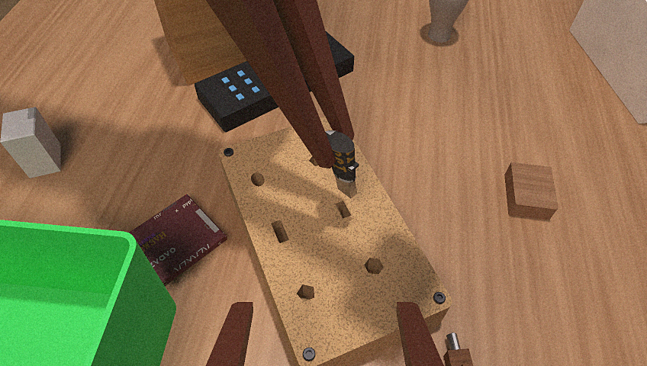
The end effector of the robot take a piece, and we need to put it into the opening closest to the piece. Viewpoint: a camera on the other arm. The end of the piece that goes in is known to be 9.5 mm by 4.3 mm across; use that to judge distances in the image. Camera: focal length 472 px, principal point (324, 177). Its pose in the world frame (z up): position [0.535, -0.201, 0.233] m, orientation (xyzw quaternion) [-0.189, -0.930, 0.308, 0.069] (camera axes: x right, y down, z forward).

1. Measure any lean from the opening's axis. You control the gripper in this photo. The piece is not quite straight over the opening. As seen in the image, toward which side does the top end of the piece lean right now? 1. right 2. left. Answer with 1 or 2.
2
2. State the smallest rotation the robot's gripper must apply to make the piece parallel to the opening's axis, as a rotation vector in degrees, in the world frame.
[-8, -7, 0]
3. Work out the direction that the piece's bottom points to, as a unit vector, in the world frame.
[-0.13, 0.14, -0.98]
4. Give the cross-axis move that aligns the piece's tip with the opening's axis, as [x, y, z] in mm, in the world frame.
[0.2, -2.6, 0.0]
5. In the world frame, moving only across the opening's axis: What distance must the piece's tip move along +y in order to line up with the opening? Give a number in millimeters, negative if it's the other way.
-3
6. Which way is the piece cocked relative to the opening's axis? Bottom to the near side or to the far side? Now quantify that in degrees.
Near side, 3.6°
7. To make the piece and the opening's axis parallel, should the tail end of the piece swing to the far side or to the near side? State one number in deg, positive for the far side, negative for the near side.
-3.6
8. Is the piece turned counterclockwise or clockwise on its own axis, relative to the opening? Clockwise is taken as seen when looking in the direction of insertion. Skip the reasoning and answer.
Counterclockwise
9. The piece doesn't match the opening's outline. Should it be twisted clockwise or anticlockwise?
clockwise
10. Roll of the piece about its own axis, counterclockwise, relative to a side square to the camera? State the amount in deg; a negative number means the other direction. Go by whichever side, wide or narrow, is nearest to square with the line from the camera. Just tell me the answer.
35.2
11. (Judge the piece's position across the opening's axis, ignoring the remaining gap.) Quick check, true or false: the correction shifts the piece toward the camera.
False
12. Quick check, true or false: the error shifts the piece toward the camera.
True
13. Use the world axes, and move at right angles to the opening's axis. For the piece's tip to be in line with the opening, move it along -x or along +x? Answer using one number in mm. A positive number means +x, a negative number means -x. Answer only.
0
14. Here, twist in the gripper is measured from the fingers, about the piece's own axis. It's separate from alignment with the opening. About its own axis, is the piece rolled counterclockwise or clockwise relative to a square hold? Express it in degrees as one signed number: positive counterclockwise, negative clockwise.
-16.3
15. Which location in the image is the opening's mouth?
(343, 208)
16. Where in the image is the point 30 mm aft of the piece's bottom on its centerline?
(339, 149)
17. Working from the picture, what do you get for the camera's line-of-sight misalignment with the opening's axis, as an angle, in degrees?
33.1°
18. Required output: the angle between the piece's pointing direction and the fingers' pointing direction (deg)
16.6°
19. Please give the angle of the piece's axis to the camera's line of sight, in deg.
39.8°
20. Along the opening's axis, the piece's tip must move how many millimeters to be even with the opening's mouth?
19 mm
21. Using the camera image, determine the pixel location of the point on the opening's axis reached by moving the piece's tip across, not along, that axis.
(345, 187)
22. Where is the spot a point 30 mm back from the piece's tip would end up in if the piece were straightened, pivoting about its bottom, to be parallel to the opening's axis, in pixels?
(351, 152)
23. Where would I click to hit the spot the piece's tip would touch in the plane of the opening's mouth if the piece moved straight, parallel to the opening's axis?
(345, 212)
